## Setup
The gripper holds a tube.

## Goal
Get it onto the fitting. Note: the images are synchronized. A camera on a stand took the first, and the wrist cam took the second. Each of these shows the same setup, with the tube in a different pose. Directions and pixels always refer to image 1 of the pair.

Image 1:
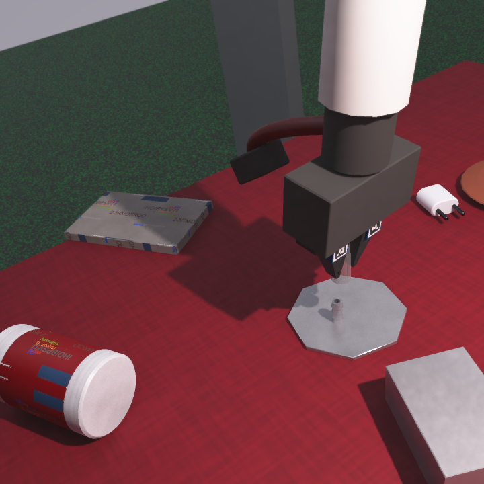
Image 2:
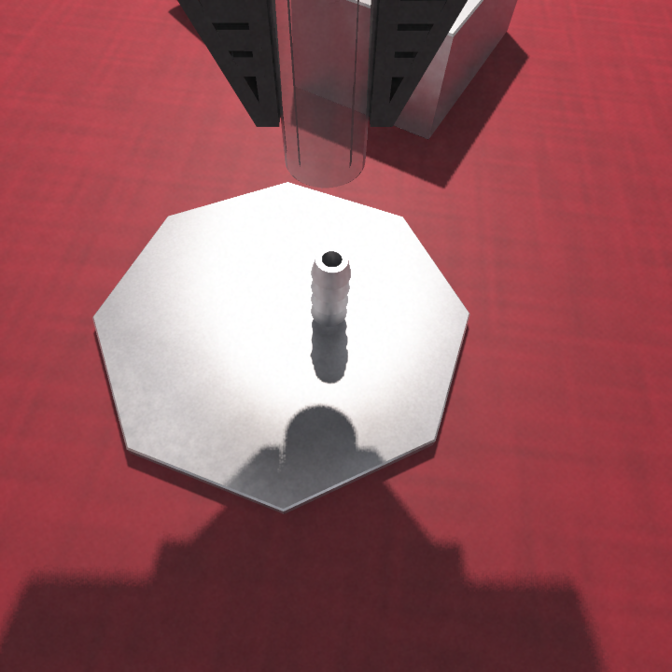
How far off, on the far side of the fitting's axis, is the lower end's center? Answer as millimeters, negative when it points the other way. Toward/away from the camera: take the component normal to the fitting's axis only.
-1.3

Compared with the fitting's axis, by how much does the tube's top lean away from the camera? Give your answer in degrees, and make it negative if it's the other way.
2

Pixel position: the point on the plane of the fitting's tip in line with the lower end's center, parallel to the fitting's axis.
[342, 301]

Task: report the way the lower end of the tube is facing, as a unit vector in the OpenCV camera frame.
[0.13, 0.82, 0.56]

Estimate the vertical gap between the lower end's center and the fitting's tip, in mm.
26.5

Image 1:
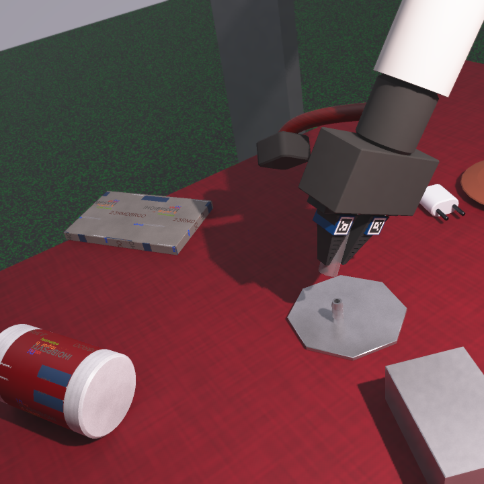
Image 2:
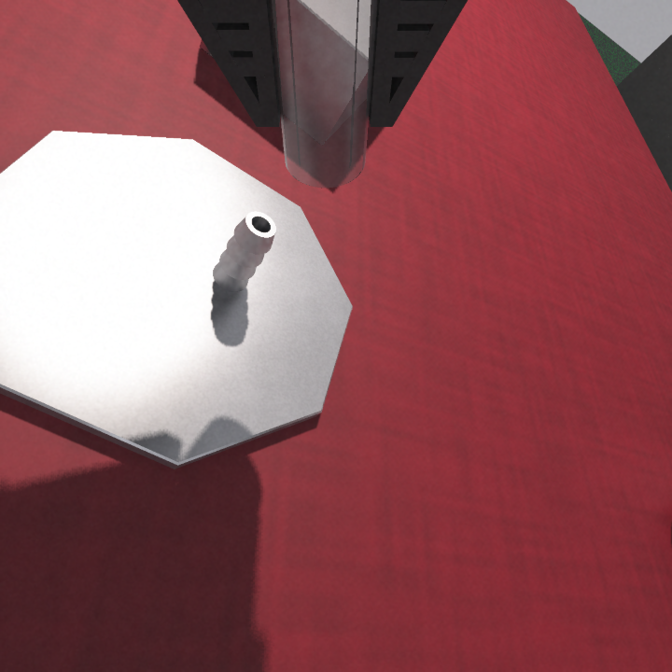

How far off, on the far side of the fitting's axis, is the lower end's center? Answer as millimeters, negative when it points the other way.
3.2

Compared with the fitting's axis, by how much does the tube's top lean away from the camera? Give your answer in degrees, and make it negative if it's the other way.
22

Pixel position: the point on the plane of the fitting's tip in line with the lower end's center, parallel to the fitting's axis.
[329, 298]

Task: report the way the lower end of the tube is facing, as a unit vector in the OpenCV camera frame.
[-0.22, 0.93, 0.29]

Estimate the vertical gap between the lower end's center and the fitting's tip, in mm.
29.4

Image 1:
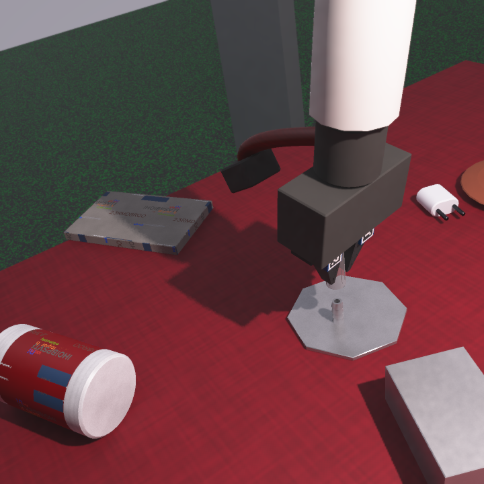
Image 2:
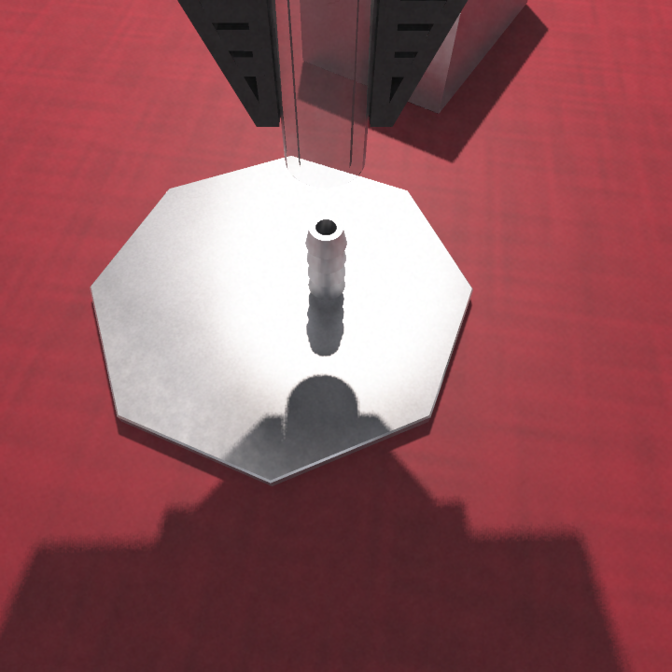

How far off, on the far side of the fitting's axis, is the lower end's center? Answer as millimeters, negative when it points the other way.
0.0

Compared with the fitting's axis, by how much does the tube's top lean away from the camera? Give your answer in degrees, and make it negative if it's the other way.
0

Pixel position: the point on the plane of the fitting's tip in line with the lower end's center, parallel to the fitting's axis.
[337, 301]

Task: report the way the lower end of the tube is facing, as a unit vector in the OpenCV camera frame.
[0.15, 0.80, 0.58]

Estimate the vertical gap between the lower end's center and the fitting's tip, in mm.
20.1
